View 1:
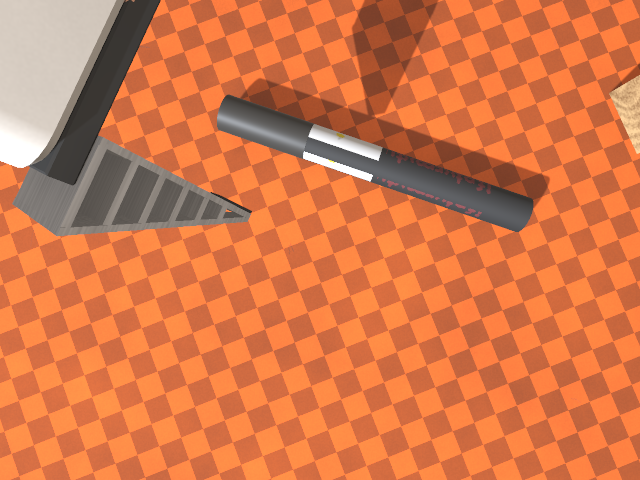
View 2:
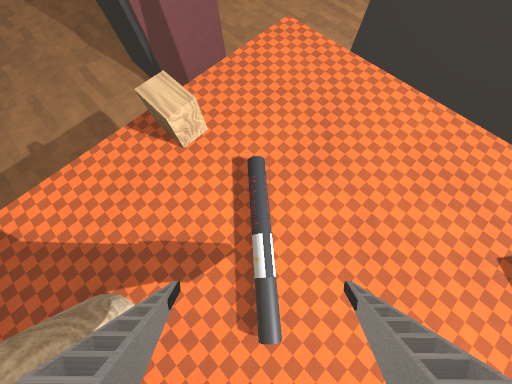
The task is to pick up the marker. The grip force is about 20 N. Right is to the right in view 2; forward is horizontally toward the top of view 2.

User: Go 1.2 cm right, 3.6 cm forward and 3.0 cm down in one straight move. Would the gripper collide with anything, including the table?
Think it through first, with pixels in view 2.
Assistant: Path of the gripper's tip: (261, 285) to (277, 229)
Height above the table: 5.4 cm to 2.5 cm
Nothing is in the way.
Answer: No
